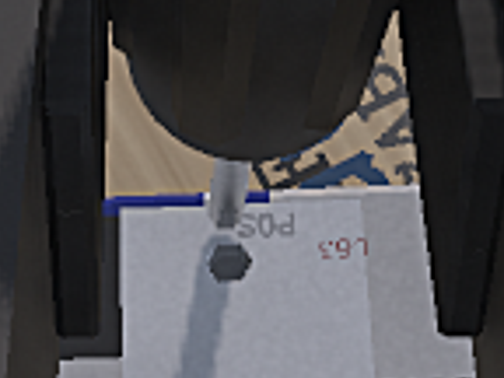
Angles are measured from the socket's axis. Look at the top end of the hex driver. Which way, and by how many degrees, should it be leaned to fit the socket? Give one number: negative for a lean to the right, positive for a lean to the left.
+2.1°
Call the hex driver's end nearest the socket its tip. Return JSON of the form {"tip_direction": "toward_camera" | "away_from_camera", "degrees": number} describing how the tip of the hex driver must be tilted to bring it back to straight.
{"tip_direction": "toward_camera", "degrees": 8.4}
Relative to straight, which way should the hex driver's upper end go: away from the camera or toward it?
Its upper end should go away from the camera.
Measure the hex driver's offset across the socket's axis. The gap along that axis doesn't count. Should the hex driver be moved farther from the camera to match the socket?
No
